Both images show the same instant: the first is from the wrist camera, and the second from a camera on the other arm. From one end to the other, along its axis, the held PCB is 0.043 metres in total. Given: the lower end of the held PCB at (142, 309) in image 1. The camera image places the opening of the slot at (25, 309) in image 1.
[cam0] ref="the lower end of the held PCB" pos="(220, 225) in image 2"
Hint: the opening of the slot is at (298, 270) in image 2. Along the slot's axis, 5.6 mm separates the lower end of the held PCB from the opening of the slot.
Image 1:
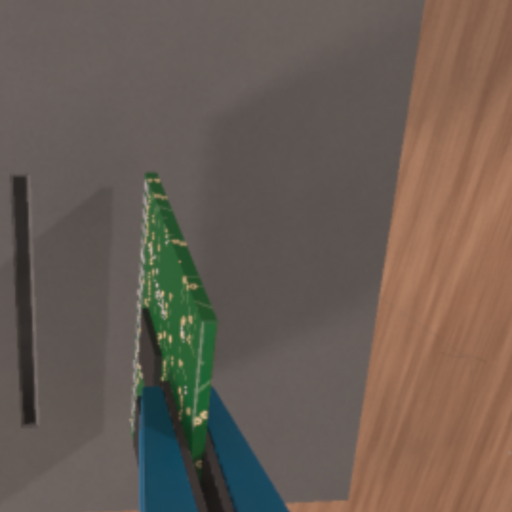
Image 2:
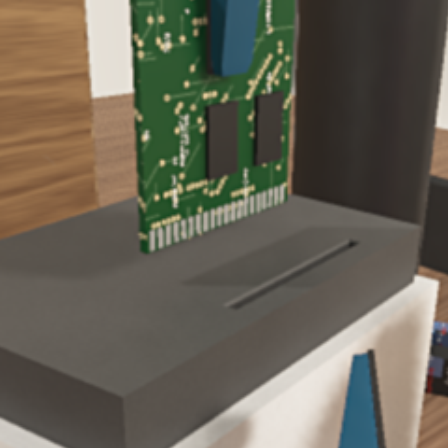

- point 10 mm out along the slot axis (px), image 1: (28, 341)
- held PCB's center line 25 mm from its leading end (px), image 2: (220, 89)
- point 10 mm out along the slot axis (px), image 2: (301, 219)
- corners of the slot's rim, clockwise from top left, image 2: (226, 304), (349, 240), (358, 242), (236, 308)
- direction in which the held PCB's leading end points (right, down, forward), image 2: [-0.06, 0.88, 0.47]
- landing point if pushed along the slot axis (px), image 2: (220, 252)
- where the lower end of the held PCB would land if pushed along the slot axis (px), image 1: (137, 292)
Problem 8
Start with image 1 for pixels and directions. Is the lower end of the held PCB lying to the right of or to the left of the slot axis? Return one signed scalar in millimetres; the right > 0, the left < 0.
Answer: 17
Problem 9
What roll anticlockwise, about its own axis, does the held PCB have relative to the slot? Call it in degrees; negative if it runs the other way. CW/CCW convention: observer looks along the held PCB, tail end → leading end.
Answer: -1.9
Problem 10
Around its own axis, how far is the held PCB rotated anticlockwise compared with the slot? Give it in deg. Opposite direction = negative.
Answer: -1.9
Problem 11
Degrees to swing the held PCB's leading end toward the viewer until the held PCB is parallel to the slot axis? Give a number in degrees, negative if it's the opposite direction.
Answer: 0.0
